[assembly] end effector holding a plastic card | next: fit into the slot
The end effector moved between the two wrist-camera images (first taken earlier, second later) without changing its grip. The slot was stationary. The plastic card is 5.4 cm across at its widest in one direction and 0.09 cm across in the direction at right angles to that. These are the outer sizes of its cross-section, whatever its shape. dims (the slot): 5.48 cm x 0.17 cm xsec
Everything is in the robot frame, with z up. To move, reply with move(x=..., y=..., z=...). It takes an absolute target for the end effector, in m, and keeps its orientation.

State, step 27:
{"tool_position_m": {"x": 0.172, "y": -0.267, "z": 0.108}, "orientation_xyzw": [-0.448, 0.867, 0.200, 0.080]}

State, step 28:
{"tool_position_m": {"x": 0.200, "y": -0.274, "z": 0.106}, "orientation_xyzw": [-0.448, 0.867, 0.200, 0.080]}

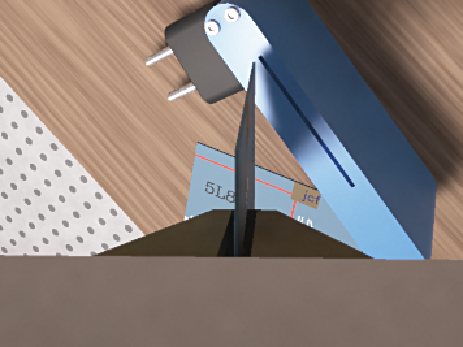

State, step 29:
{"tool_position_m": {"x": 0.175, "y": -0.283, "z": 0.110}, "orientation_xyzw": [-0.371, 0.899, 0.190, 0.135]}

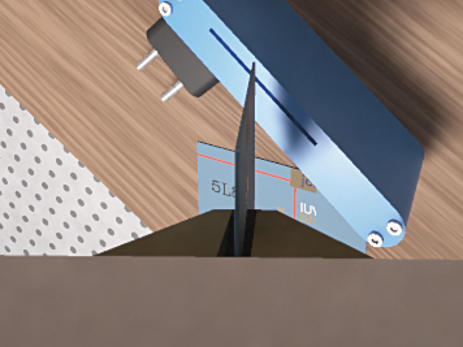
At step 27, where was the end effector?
{"x": 0.172, "y": -0.267, "z": 0.108}
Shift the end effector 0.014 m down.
move(x=0.175, y=-0.283, z=0.096)
